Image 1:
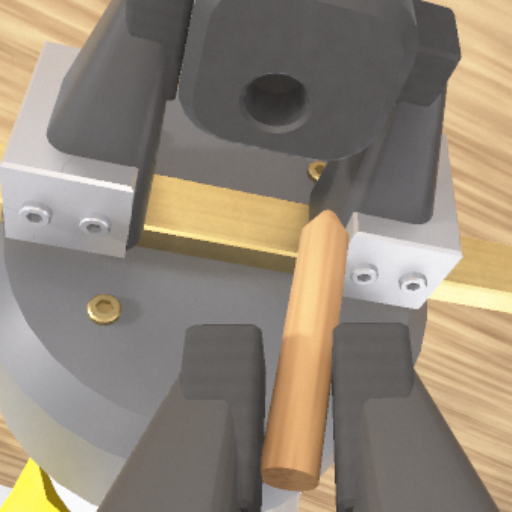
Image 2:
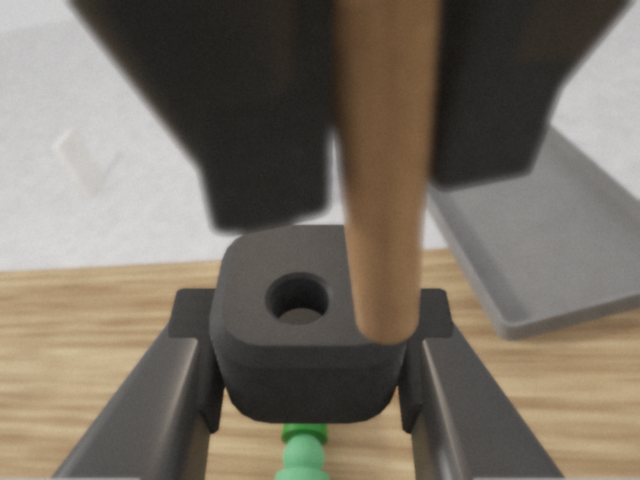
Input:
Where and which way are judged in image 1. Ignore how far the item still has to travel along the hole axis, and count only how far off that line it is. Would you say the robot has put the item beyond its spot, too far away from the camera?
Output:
Yes
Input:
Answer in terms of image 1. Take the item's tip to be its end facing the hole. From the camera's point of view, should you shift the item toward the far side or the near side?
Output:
The near side
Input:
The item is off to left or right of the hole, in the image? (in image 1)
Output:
Right
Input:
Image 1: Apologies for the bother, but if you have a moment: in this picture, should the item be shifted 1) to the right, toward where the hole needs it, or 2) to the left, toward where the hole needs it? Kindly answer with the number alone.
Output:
2
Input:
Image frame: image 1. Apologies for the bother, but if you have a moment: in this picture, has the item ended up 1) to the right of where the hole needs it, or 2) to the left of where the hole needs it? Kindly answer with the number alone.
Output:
1
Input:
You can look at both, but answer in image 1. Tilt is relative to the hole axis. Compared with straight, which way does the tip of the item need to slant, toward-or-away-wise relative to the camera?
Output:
Away from the camera
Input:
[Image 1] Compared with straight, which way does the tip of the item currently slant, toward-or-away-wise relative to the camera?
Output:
Toward the camera
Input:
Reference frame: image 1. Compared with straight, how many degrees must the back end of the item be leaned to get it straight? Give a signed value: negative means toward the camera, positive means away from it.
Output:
-2°
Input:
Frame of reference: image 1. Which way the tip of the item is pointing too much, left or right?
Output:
It points too much to the right.
